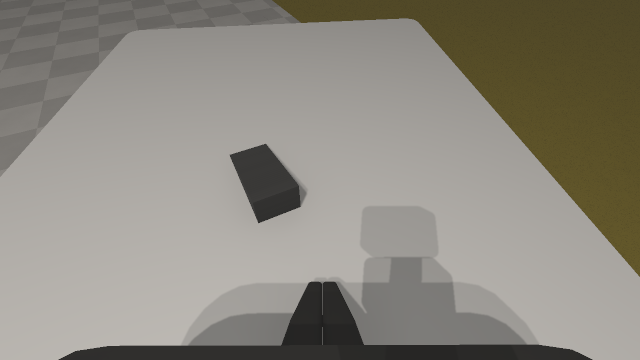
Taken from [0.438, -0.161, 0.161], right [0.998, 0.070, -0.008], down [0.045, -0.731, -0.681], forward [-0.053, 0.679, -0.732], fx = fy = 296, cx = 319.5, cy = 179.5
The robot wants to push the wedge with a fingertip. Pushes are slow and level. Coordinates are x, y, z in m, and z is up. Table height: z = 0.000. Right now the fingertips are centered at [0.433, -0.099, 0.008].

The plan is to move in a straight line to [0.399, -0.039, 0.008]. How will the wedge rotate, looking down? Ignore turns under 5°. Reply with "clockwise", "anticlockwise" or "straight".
straight

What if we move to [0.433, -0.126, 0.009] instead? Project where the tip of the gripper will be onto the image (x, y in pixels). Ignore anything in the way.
[318, 350]

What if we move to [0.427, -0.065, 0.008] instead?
[314, 235]

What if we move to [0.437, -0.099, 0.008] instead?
[328, 293]

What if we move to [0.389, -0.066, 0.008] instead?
[252, 234]
